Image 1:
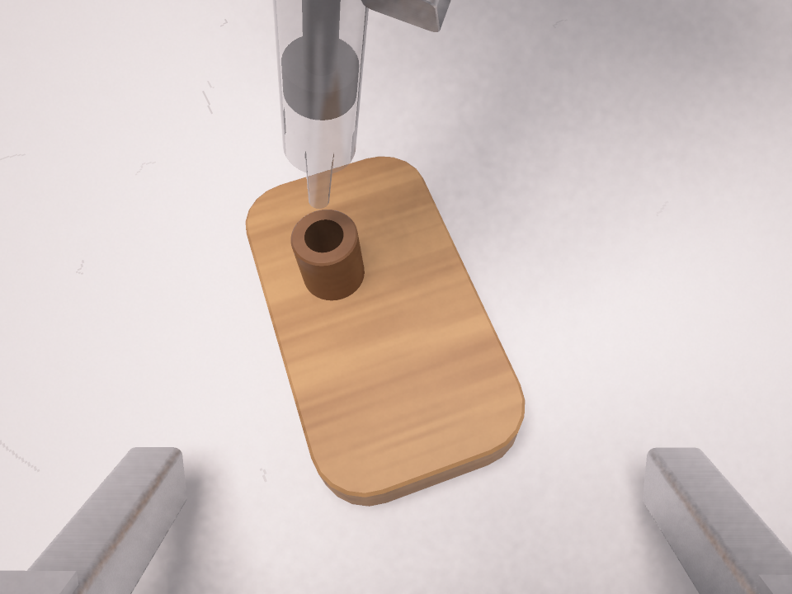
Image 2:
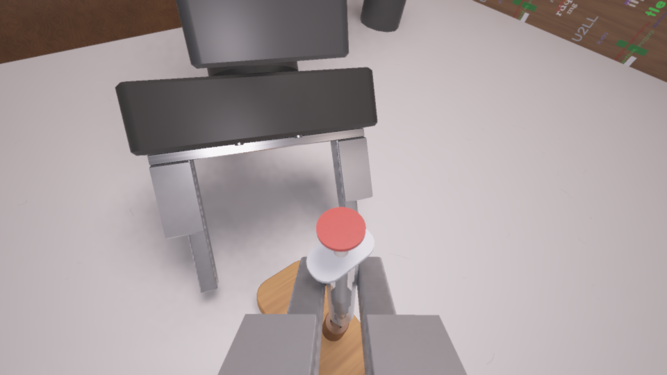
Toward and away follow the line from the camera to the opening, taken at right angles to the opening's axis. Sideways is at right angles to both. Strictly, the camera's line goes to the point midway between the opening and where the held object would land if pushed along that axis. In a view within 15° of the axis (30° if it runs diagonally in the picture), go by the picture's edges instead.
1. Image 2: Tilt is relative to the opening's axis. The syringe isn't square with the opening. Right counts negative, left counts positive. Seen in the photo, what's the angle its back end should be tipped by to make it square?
-9°

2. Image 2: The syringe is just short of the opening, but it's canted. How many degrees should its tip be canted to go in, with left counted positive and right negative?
+9°

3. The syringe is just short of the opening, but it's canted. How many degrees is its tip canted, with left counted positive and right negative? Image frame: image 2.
-9°

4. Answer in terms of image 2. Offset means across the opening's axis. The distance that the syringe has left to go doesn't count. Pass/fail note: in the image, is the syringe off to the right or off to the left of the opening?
Off to the right

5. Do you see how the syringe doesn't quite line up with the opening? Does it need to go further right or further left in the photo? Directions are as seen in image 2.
It needs to go further left.

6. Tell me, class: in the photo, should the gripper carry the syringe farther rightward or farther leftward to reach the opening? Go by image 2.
It should carry it farther leftward.

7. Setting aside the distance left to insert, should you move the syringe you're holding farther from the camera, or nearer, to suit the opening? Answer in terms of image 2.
Farther

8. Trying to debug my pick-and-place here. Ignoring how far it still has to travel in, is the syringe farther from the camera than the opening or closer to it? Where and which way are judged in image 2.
Closer

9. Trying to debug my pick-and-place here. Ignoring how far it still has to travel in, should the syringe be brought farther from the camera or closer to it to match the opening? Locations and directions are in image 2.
Farther
